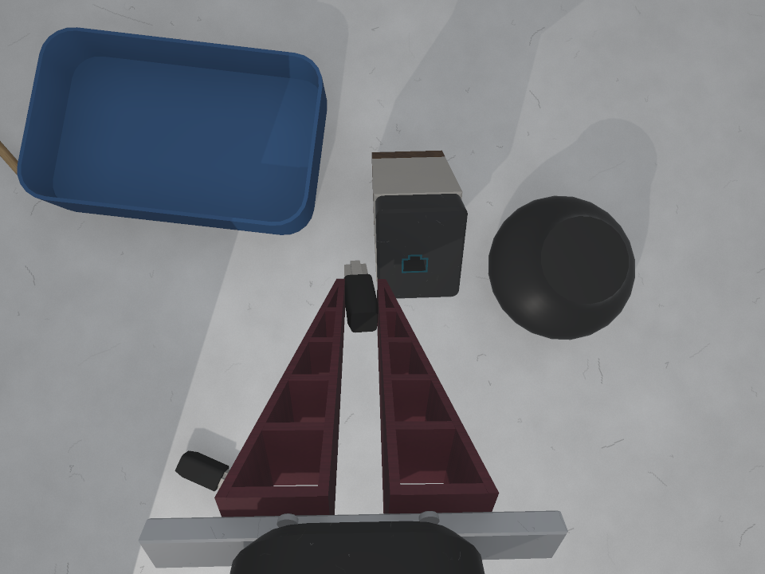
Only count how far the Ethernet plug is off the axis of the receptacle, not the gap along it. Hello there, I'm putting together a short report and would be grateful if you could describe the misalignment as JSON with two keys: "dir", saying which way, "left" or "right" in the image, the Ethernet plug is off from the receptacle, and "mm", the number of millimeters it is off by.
{"dir": "left", "mm": 32.0}

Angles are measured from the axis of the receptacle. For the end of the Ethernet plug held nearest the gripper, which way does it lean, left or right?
right
